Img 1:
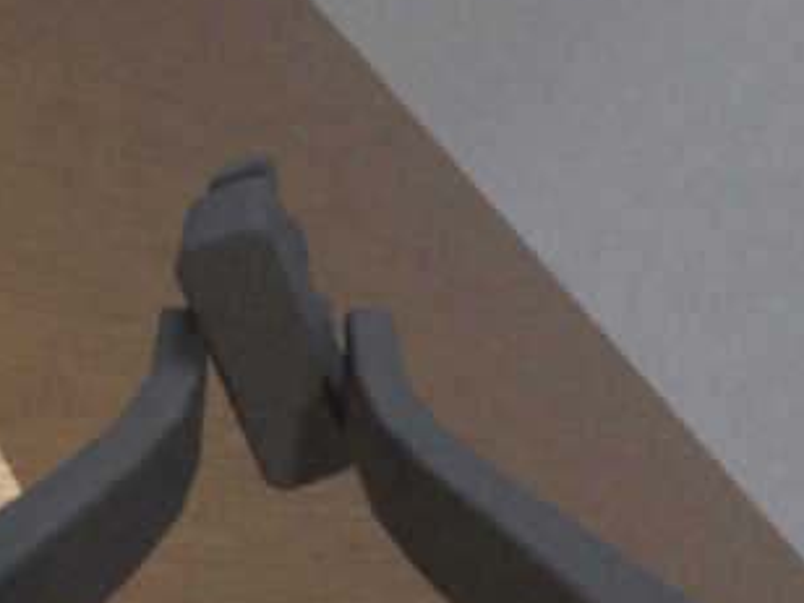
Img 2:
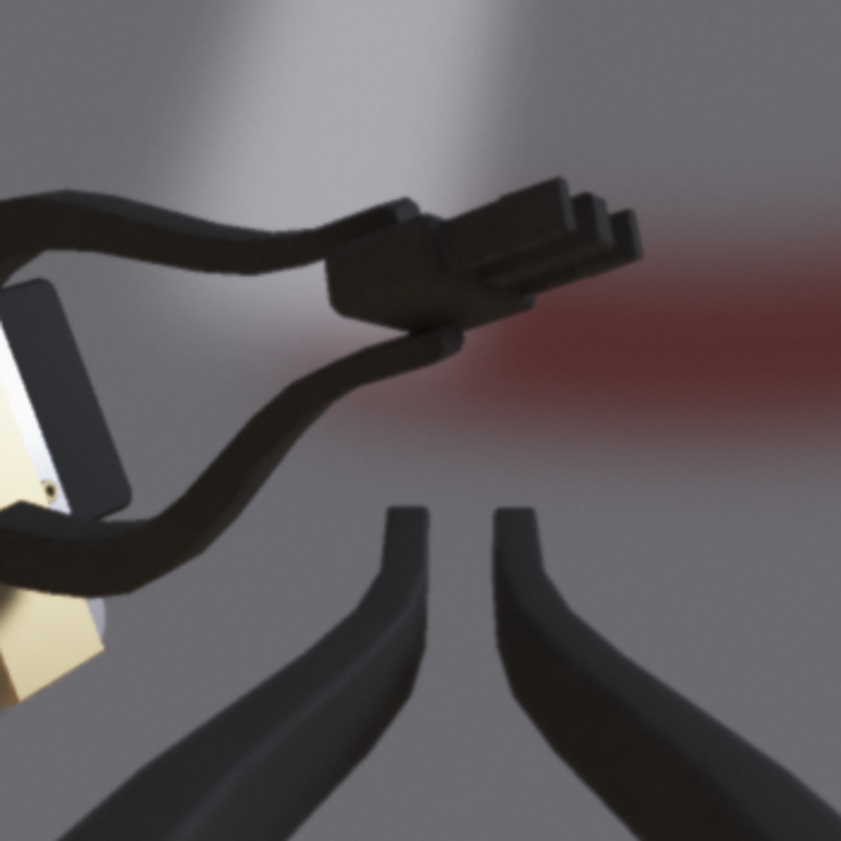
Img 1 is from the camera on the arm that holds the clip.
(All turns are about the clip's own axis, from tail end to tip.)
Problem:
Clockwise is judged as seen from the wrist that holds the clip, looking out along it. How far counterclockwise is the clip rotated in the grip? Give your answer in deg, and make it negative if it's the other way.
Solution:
+22

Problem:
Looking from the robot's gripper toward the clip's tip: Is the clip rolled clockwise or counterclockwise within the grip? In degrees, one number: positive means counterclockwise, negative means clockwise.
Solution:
+22

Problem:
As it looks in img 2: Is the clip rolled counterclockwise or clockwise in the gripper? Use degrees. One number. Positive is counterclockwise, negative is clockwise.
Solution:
-22

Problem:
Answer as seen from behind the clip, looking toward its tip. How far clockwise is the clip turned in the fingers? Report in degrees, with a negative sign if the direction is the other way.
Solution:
-22
